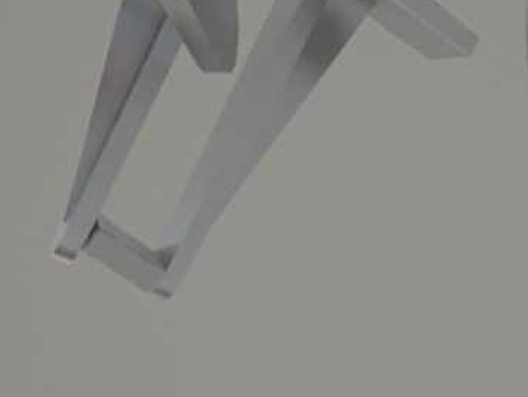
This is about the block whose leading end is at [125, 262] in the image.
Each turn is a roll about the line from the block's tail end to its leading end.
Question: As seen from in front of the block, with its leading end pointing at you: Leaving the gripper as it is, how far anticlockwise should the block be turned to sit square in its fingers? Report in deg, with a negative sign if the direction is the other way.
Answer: 12
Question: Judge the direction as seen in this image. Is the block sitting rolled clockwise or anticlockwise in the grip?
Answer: clockwise
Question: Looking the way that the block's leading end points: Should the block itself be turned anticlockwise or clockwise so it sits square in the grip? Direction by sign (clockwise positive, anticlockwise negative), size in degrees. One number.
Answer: 12
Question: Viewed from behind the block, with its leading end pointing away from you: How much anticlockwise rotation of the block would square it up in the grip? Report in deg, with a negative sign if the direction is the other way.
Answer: -12
